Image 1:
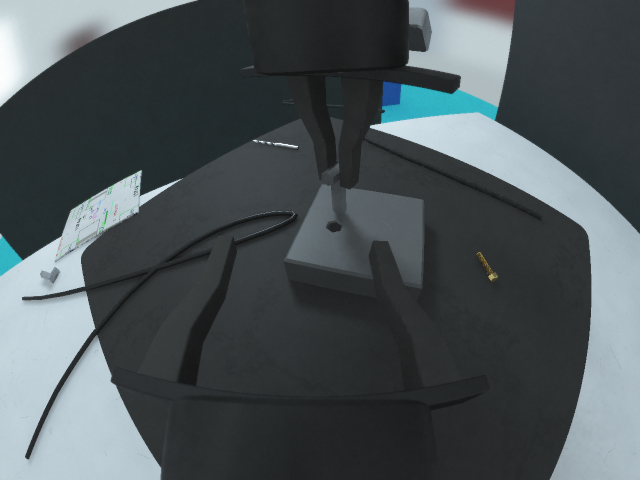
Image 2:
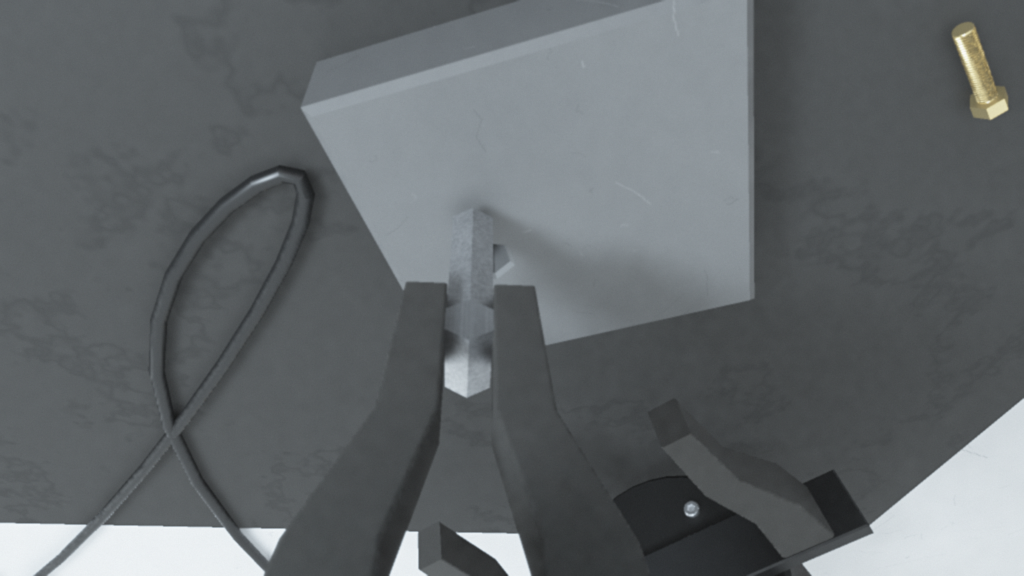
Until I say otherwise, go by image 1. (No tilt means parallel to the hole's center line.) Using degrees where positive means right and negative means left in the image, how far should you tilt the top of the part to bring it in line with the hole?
1.7°
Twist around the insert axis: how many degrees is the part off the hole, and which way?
19.2°, clockwise
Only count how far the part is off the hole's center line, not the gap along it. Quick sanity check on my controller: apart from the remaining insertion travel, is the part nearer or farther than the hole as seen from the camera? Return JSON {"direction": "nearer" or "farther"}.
{"direction": "farther"}
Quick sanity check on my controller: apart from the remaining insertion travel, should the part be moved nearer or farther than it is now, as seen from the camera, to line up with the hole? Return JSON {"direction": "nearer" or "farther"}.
{"direction": "nearer"}
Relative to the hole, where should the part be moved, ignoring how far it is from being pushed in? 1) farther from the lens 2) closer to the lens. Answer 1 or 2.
2
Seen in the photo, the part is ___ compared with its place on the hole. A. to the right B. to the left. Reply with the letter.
A
